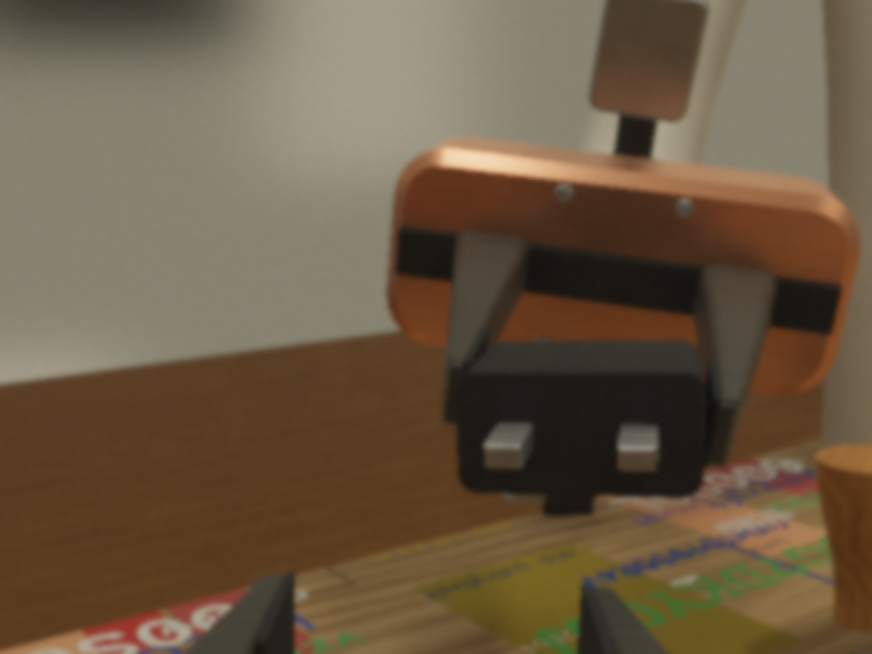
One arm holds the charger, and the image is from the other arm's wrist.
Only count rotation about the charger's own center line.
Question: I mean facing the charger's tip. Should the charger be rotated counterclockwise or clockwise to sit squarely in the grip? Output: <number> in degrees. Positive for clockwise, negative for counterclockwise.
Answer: 9
